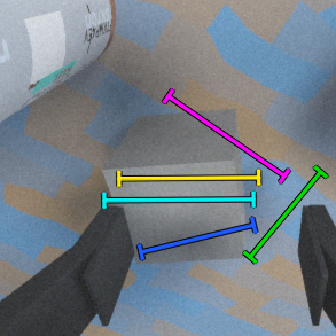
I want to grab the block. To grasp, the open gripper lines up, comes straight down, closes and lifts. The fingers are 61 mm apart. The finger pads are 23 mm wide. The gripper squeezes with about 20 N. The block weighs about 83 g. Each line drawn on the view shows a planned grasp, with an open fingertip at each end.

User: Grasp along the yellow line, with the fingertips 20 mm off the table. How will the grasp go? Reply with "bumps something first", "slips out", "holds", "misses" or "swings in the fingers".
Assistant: holds
